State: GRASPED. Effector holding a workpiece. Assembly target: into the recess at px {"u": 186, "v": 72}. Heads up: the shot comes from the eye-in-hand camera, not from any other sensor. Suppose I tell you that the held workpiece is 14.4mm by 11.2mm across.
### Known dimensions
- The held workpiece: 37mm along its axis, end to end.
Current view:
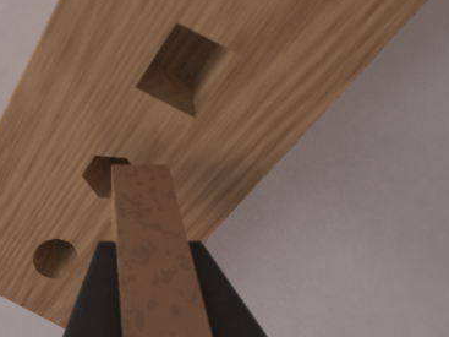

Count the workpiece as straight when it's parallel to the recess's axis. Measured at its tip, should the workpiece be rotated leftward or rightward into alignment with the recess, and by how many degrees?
Rightward, 10.2°
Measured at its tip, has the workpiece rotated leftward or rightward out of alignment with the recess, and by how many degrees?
Leftward, 10.2°
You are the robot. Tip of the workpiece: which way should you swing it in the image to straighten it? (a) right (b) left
a
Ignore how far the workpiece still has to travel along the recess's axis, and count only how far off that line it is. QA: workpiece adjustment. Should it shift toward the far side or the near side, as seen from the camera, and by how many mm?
Near side, 25 mm
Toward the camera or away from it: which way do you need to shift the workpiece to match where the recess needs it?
Toward
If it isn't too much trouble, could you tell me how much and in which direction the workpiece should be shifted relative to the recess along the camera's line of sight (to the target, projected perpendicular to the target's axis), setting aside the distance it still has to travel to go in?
25 mm toward the camera
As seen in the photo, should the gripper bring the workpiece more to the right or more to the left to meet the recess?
It should bring it more to the right.
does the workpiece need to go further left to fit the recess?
no
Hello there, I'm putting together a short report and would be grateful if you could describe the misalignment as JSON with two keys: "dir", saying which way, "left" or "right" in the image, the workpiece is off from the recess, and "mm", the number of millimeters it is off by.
{"dir": "left", "mm": 9}
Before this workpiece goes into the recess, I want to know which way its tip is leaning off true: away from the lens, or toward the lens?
Away from the lens
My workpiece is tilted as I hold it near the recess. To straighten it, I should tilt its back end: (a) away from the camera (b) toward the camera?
a
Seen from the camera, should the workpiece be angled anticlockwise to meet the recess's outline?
No
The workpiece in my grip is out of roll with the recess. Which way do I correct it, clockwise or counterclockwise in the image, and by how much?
Clockwise, by 25.9°.
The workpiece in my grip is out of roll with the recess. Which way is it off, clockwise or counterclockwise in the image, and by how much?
Counterclockwise, by 25.9°.
